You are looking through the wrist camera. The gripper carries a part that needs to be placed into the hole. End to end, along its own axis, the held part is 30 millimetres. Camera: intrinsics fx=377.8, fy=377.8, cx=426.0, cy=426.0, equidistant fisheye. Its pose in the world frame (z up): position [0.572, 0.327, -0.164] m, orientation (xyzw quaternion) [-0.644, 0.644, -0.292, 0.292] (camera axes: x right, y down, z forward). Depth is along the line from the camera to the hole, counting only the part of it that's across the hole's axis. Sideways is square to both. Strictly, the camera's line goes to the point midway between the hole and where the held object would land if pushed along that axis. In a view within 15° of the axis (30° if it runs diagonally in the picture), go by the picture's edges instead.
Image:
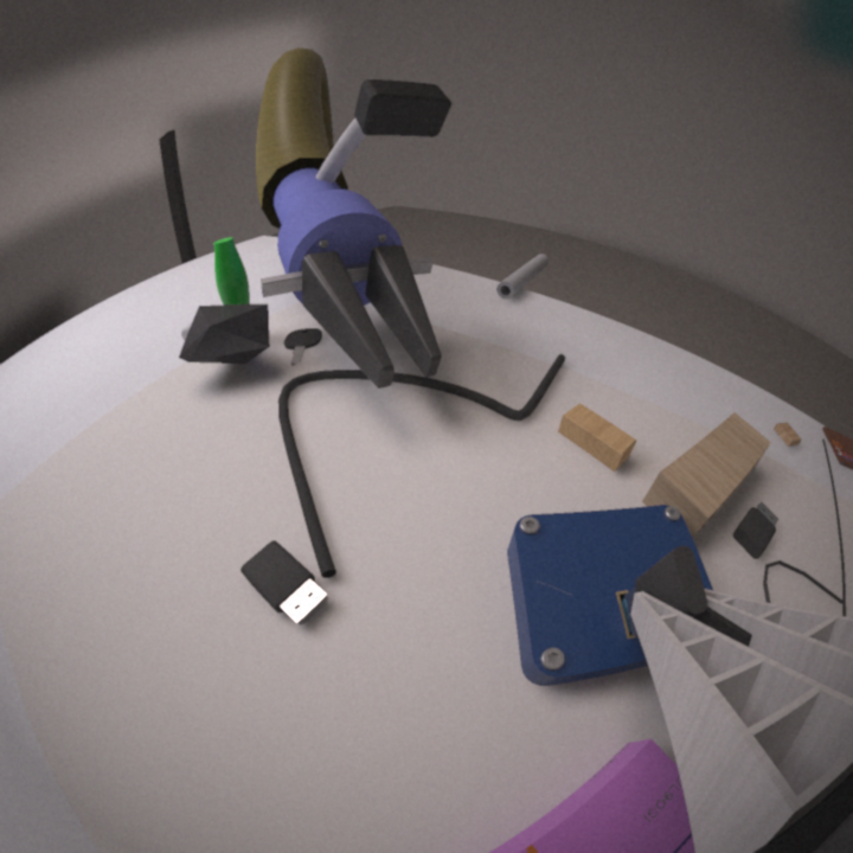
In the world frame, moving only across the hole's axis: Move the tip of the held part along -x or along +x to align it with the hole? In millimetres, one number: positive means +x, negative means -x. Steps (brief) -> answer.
Move down in the image ≈ -1.0 mm, along [-0.89, -0.46, 0.00]
Move farther from the camera ≈ 0.6 mm, along [0.46, -0.89, 0.00]
x: -1.0 × -0.89 + 0.6 × 0.46 = 1.2 mm
Final answer: 1.2
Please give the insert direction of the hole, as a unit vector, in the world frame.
[0.00, 0.00, -1.00]
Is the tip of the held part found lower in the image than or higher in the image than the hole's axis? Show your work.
Leading end at (634, 614), hole at (631, 613)
Gap along the axis ≈ 1.9 mm
Pushed straight in, it lands at (631, 616)
Its miss has a component of 3.0 px down in the image
Scale that way ≈ 2.97 px/mm
Offset = 3.0 / 2.97 = 1.0 mm
Final answer: Lower
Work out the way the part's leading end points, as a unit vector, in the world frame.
[0.12, 0.02, -0.99]
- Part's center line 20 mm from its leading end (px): (669, 593)
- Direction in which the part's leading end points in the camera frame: [-0.02, 0.67, 0.74]
